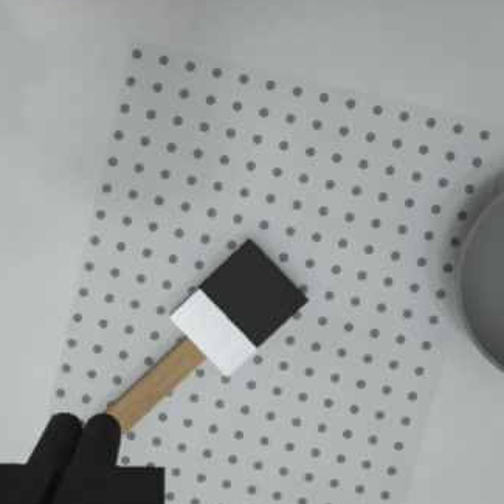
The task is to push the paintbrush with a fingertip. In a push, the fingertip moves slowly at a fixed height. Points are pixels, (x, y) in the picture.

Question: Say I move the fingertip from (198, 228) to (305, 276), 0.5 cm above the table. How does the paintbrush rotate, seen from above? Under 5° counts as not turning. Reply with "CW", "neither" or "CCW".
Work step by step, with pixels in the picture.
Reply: In the picture, it goes mostly right.
The center of mass is at (194, 347).
The push's line passes above the center of mass.
Pushing right, above the center of mass, turns it clockwise.
Answer: CW
